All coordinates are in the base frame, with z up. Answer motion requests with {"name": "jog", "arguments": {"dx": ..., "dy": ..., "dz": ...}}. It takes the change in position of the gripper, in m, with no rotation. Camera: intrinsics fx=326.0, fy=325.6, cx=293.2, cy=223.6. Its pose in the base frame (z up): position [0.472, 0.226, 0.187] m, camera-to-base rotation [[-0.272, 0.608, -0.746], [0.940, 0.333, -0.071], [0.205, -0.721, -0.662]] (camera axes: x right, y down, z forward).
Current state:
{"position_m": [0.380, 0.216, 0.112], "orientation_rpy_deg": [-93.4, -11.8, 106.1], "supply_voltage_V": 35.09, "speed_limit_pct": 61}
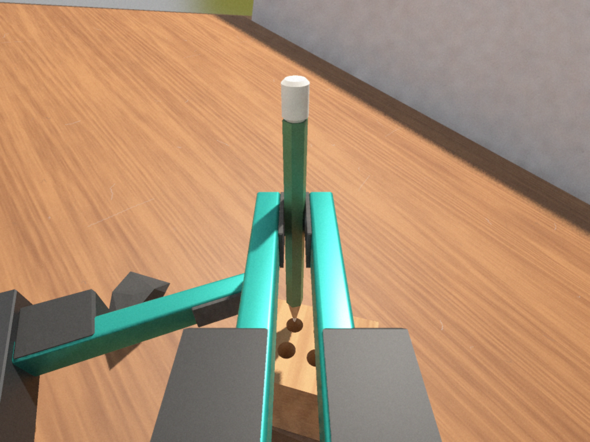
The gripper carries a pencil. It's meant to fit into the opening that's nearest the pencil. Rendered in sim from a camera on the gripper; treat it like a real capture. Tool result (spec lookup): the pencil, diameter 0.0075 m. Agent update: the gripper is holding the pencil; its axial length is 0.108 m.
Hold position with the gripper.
{"name": "jog", "arguments": {"dx": 0.000, "dy": 0.000, "dz": 0.000}}
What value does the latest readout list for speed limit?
61%
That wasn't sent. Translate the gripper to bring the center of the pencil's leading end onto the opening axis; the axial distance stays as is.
{"name": "jog", "arguments": {"dx": 0.002, "dy": 0.001, "dz": 0.000}}
